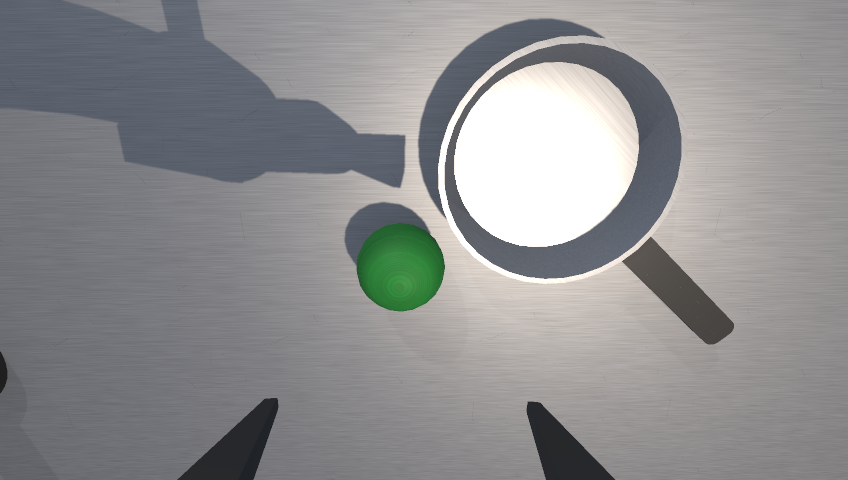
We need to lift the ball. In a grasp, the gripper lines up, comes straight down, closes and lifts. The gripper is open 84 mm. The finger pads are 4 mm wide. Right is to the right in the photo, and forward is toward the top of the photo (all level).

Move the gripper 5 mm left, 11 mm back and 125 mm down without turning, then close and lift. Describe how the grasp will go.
It's held firmly, and lifts cleanly.
